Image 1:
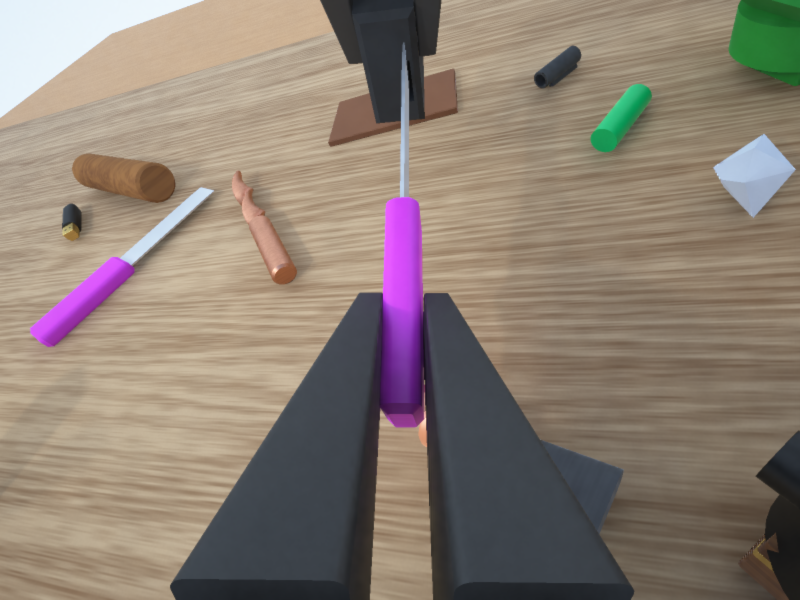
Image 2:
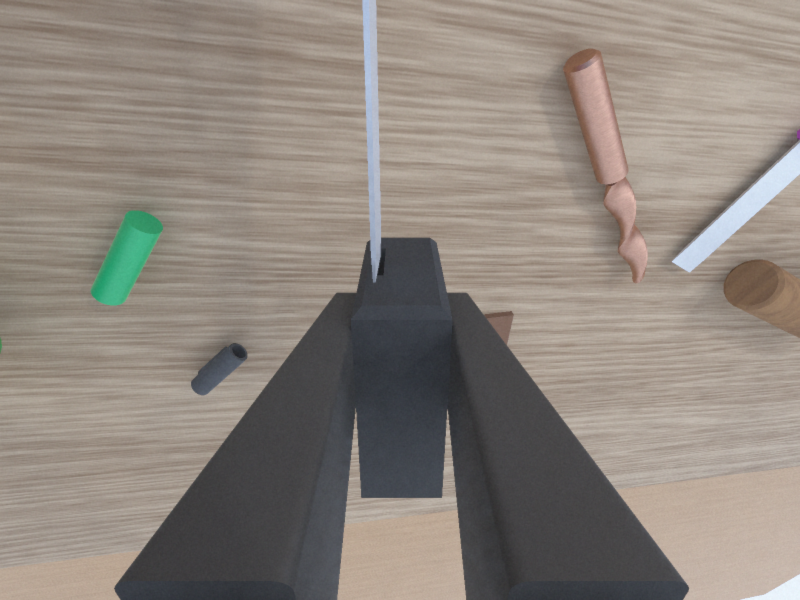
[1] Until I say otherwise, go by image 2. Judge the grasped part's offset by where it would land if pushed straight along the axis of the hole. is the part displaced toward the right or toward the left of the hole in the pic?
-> toward the left

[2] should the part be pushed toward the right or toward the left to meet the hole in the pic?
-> toward the right

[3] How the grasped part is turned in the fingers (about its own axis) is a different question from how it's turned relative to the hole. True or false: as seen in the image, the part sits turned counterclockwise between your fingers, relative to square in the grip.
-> True

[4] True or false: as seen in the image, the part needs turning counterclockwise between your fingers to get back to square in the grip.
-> False

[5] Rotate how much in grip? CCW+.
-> -6°

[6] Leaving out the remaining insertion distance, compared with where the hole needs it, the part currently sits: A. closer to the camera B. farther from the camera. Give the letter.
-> A
